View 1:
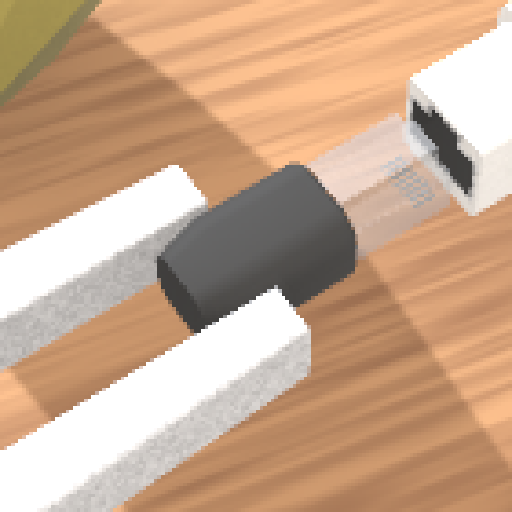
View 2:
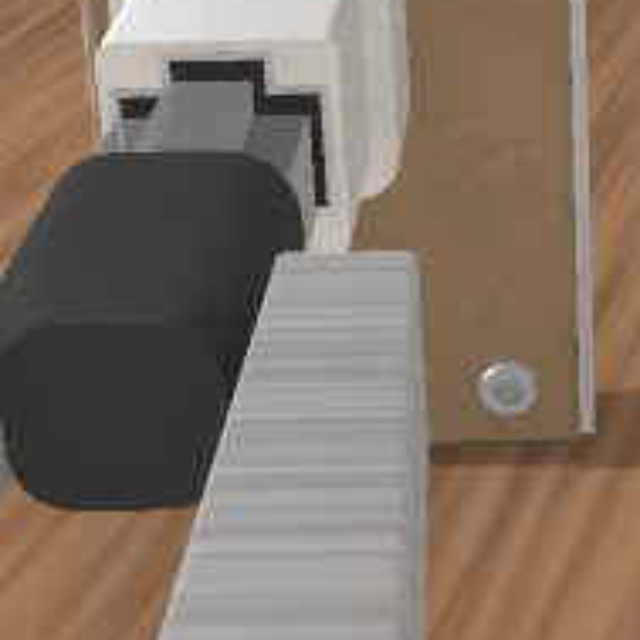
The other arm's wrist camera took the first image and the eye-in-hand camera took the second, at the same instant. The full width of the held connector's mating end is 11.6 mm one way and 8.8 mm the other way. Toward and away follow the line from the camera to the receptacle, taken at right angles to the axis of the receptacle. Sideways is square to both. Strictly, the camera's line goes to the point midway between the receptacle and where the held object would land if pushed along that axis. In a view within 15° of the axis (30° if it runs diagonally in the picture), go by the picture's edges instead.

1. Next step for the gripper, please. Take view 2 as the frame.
It's lined up and straight, so slide it straight in.

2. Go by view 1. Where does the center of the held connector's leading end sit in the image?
(423, 158)

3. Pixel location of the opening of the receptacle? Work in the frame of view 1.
(441, 148)

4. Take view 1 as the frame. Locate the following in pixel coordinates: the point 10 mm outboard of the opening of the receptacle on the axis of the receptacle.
(377, 186)

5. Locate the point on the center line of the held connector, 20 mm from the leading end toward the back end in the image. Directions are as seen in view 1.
(292, 235)

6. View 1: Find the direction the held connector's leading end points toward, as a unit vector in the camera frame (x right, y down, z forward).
[0.81, -0.47, 0.35]

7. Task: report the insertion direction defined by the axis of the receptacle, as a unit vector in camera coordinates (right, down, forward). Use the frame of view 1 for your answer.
[0.81, -0.47, 0.36]

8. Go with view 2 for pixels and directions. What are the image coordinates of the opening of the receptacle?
(224, 152)

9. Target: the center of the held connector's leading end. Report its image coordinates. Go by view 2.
(217, 166)

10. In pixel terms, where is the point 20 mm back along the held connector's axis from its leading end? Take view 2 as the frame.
(166, 292)

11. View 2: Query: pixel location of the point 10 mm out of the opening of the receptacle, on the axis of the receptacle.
(202, 208)

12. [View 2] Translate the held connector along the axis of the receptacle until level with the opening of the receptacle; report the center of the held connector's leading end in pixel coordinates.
(223, 152)

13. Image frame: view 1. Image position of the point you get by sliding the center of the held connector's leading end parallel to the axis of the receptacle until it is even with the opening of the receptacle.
(441, 147)

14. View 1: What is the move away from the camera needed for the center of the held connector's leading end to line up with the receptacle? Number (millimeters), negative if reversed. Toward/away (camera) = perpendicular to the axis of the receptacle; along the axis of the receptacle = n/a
0
